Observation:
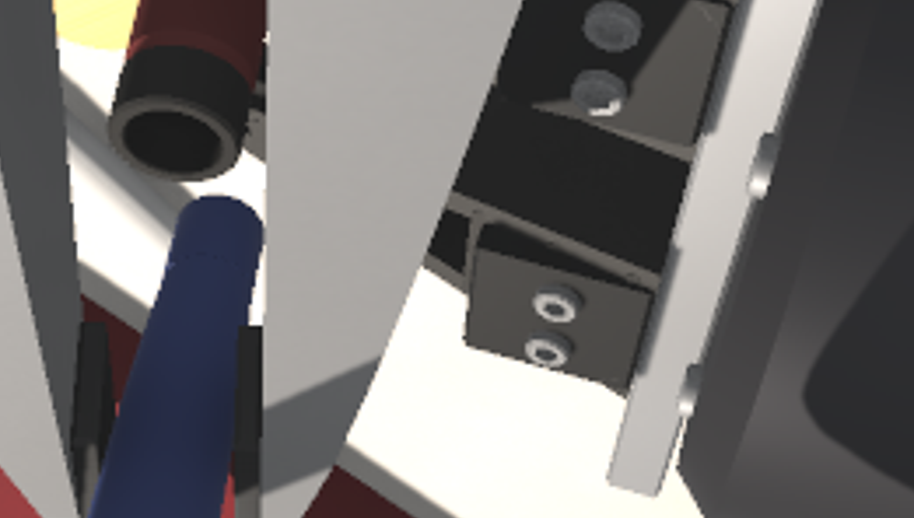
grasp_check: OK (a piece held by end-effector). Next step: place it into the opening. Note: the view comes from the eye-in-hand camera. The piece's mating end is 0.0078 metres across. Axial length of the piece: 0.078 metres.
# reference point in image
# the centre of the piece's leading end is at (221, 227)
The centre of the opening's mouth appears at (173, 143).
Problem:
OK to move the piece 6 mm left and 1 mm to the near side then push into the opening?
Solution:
Not yet. Swing the piece's back end 15 deg to the far side, pivoting on its tip. Then make that move, and guide it straight in.
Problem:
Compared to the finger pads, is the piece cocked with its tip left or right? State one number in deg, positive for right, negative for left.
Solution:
6
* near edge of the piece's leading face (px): (229, 193)
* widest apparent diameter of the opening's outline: 101 px
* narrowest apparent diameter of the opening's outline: 60 px
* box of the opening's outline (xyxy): [123, 111, 222, 174]
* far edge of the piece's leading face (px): (213, 259)
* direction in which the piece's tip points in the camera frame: [0.14, -0.70, 0.70]
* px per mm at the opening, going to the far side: 6.7
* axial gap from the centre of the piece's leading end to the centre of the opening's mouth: 7 mm
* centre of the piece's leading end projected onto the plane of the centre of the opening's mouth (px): (234, 166)
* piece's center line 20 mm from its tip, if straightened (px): (179, 423)
